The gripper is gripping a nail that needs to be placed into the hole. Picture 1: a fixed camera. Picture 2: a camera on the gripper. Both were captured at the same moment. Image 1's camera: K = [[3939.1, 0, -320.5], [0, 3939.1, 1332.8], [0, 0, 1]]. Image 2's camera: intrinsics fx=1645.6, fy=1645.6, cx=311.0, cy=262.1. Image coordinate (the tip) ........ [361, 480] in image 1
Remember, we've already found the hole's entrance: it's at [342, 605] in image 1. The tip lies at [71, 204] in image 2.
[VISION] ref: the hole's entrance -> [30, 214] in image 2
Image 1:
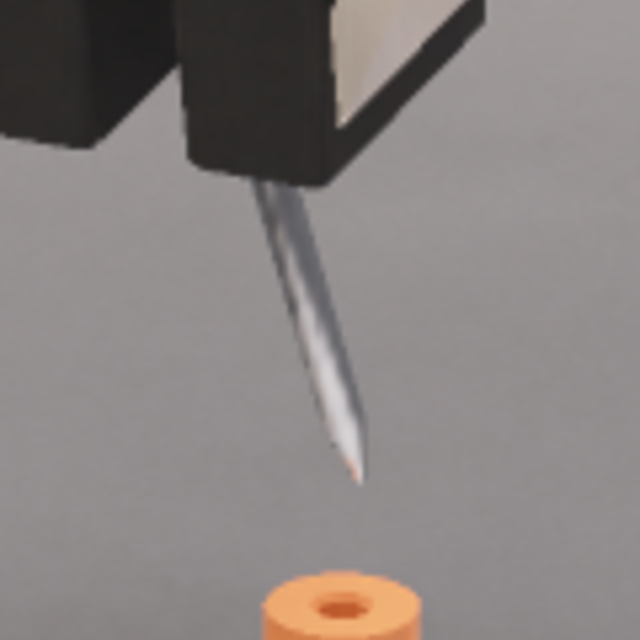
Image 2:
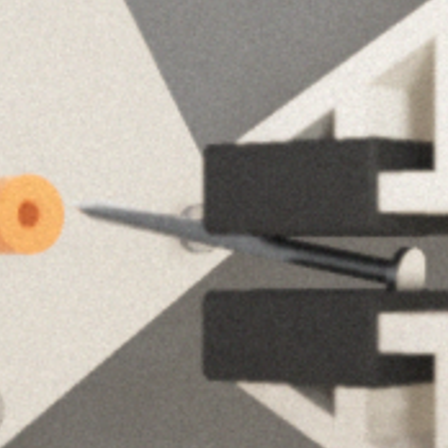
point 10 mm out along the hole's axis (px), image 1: [350, 416]
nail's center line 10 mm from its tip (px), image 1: [310, 305]
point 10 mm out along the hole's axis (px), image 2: [91, 211]
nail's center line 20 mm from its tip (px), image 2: [246, 241]
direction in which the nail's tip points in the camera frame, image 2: [-0.84, -0.18, 0.52]
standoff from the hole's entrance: 6.8 mm
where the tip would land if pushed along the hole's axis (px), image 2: [30, 206]
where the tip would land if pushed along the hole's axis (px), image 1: [355, 608]

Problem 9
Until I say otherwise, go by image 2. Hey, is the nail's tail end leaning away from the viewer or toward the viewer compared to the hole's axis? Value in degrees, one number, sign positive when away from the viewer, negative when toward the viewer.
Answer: 15

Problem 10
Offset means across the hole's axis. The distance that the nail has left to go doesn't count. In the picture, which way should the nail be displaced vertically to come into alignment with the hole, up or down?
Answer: Down

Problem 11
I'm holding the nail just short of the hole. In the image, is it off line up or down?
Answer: up

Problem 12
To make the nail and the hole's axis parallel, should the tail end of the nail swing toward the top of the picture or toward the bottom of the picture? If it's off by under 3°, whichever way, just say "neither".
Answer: up
